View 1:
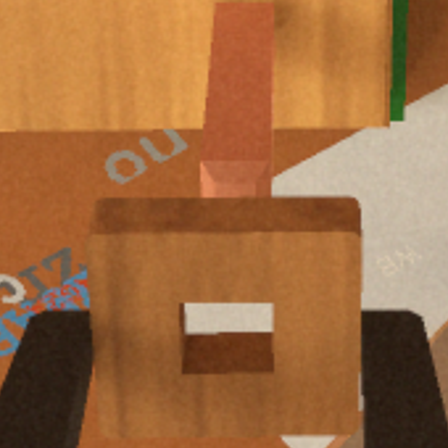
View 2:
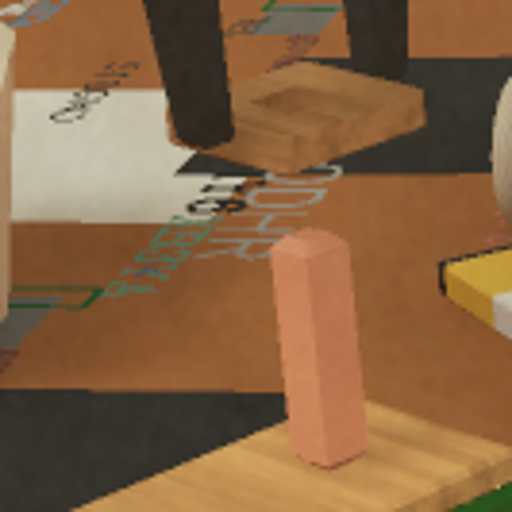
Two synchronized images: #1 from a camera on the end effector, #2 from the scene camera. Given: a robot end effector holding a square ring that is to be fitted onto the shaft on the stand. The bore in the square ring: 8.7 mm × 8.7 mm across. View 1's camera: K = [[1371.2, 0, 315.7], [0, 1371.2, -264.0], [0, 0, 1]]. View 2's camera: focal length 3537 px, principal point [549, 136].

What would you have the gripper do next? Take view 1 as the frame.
It's lined up and straight, so guide it straight on.
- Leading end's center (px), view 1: [229, 298]
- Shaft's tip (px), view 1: [235, 198]
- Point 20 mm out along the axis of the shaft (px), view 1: [226, 347]
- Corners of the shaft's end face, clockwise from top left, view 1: [214, 183], [255, 182], [255, 214], [215, 215]
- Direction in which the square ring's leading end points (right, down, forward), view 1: [-0.01, -0.38, 0.93]
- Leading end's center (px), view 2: [297, 134]
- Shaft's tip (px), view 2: [308, 234]
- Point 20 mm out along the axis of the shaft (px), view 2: [293, 92]
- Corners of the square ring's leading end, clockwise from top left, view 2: [165, 143], [307, 94], [429, 125], [286, 177]
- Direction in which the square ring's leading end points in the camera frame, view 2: [0.07, 0.95, 0.31]
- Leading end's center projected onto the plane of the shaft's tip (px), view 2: [307, 234]
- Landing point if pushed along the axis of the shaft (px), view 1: [235, 198]
